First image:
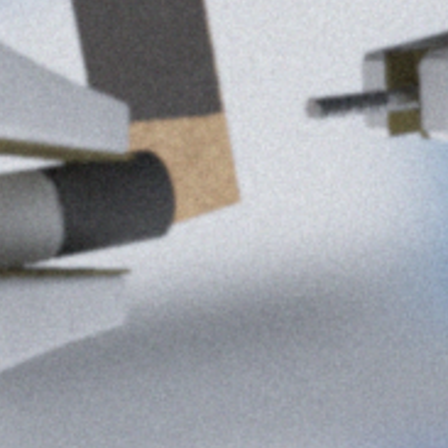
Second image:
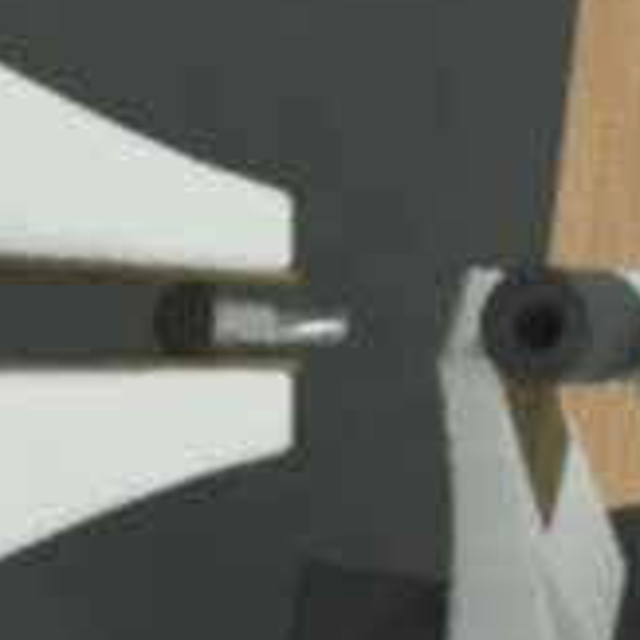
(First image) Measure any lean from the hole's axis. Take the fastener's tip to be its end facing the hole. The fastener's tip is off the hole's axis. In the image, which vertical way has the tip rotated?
Up

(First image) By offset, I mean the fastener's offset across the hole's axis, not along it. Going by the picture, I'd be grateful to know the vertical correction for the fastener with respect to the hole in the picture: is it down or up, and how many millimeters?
Down, 6.8 mm

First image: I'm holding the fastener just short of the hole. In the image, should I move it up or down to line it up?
down

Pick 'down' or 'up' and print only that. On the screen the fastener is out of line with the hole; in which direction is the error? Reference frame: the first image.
up

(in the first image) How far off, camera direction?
1.2 mm too close to the camera.

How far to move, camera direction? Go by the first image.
1.2 mm away from the camera.

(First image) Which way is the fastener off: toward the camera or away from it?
Toward the camera, 1.2 mm.
